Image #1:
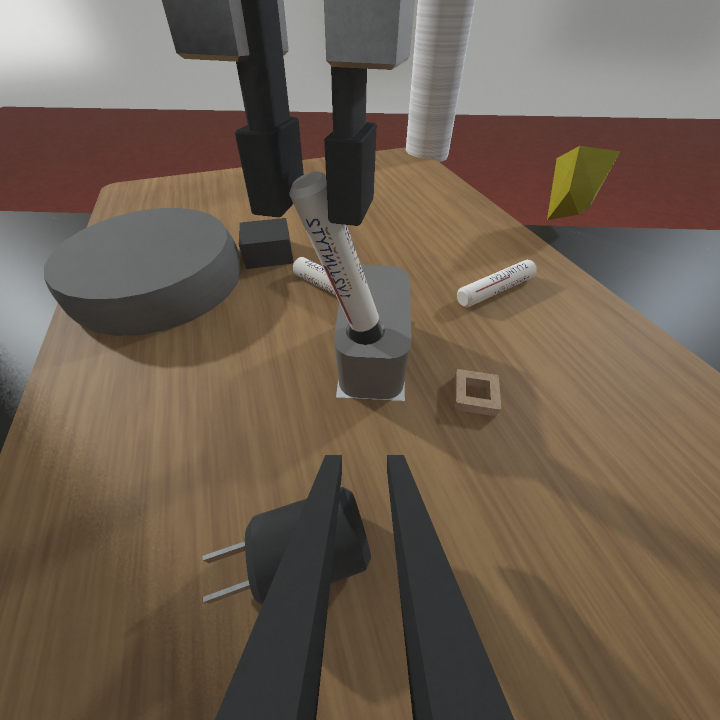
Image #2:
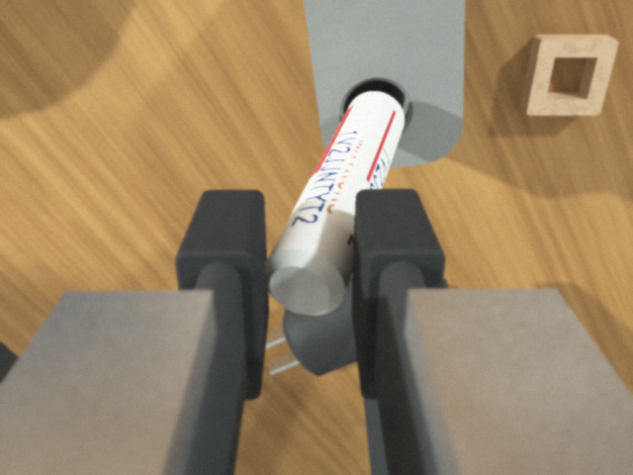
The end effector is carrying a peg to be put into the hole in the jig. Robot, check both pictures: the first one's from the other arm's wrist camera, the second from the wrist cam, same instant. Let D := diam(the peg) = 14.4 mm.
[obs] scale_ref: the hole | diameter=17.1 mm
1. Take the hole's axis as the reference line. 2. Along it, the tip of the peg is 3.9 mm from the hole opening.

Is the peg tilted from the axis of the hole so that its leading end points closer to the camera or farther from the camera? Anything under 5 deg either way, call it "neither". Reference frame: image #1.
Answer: neither
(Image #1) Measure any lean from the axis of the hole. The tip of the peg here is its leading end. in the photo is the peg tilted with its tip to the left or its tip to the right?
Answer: right
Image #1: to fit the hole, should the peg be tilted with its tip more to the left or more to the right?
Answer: left
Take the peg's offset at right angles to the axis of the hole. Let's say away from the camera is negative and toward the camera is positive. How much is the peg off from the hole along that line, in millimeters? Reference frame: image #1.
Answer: -1 mm
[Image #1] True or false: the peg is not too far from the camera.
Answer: False
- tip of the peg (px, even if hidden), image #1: (365, 322)
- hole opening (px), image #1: (365, 329)
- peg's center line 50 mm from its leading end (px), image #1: (327, 231)
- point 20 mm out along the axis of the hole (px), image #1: (365, 299)
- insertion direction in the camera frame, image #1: [0.00, 0.59, 0.81]
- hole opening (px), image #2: (375, 113)
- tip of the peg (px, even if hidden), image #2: (376, 115)
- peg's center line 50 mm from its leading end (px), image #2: (327, 227)
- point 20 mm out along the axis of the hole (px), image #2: (384, 148)
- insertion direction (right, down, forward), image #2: [0.00, -0.58, 0.82]
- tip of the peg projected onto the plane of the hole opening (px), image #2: (375, 109)
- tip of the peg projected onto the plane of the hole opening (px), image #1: (365, 328)
